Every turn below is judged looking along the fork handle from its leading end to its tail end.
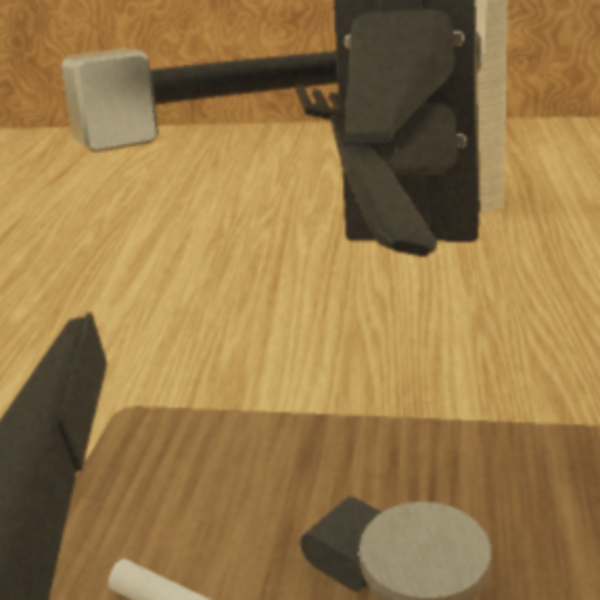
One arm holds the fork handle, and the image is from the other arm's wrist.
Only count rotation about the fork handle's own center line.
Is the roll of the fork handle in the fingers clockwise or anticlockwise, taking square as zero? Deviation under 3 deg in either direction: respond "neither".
Clockwise
